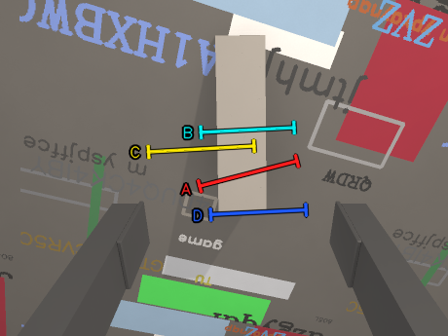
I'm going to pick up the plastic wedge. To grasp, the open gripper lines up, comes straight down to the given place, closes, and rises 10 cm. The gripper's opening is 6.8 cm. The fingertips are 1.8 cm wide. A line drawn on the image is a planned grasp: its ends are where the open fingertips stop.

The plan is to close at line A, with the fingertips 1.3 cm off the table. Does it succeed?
Yes.
